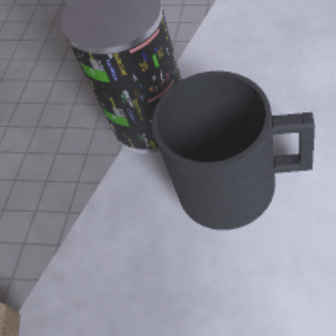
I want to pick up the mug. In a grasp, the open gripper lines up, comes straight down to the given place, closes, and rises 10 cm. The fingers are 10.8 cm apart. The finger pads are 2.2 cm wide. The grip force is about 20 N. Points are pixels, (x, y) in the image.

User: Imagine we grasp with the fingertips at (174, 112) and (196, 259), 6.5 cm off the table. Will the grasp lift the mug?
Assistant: No
